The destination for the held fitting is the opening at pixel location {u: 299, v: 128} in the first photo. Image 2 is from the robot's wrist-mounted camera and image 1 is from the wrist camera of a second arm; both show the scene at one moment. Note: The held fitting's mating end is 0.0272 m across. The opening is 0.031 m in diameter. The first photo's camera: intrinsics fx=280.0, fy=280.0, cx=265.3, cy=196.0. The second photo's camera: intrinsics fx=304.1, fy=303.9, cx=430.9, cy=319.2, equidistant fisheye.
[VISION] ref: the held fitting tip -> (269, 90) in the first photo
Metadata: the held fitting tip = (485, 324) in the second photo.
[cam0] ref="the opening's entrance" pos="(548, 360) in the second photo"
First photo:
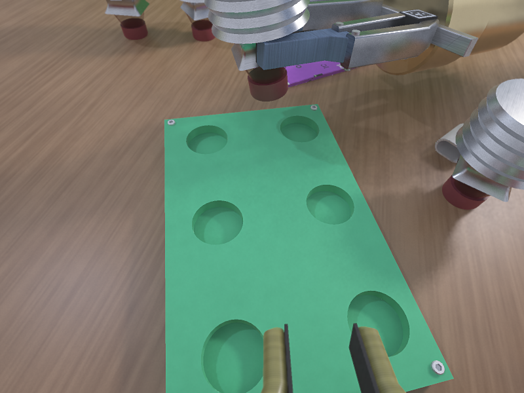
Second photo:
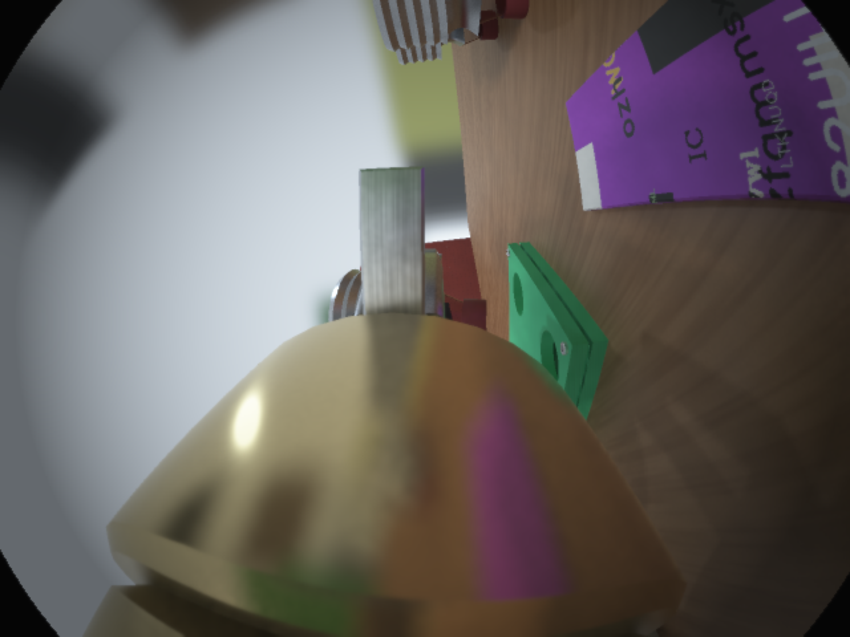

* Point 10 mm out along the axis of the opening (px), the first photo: (301, 118)
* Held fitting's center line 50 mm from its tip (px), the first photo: (258, 12)
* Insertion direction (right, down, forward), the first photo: [-0.04, 0.57, 0.82]
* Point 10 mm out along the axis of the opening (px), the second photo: (530, 362)
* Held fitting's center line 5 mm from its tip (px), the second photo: (476, 324)
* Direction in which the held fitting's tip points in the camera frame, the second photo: [0.98, 0.04, -0.17]
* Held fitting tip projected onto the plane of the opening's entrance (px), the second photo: (537, 318)
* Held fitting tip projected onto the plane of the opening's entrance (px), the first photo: (267, 123)
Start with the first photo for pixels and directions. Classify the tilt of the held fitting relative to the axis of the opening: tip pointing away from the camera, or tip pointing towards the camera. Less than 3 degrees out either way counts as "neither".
neither
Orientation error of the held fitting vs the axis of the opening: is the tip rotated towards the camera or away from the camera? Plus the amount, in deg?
Towards, 2 degrees
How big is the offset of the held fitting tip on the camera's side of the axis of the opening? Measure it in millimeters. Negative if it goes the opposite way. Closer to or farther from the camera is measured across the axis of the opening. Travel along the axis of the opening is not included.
-2
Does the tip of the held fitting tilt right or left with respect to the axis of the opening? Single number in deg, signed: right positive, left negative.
+10
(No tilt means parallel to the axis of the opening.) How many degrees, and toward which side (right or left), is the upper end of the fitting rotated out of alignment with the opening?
10° to the left
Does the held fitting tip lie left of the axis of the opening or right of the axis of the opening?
Left
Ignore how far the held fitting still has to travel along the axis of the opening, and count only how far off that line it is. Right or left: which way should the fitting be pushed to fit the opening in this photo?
It should be pushed to the right.
